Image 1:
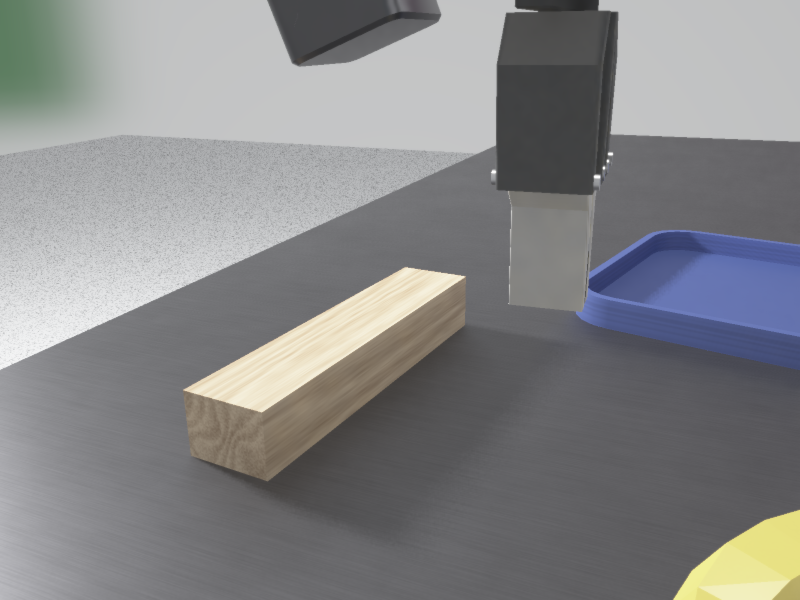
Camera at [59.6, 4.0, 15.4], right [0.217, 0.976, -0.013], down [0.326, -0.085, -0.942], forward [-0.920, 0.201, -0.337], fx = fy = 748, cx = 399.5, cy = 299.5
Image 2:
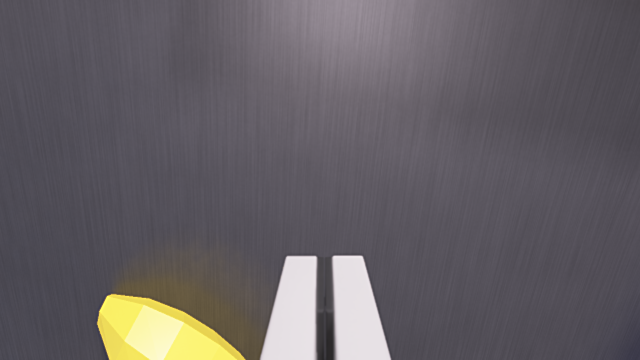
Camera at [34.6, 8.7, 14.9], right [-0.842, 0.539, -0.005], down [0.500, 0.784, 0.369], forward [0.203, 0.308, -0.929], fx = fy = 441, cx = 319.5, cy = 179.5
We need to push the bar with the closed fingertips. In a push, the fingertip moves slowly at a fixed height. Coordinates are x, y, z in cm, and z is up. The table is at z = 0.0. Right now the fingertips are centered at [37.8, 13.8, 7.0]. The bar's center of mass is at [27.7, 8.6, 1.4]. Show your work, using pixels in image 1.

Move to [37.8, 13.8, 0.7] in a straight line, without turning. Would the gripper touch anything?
Path of the gripper's tip: [548, 300] to [539, 464]
Height above the table: 7.0 cm to 0.7 cm
Nothing is in the way.
Answer: No.
